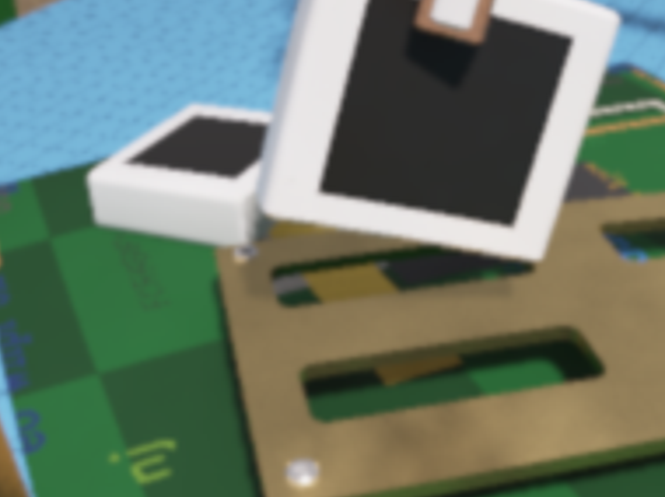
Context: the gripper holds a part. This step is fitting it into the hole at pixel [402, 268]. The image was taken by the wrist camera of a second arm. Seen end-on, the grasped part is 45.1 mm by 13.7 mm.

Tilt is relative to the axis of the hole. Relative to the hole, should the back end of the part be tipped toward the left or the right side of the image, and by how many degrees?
Toward the left side, 16 degrees
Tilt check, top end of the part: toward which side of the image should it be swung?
Left
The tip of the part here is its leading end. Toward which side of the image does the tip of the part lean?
Left
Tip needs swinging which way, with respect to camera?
Away from the camera.
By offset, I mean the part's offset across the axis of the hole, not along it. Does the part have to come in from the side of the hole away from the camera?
No
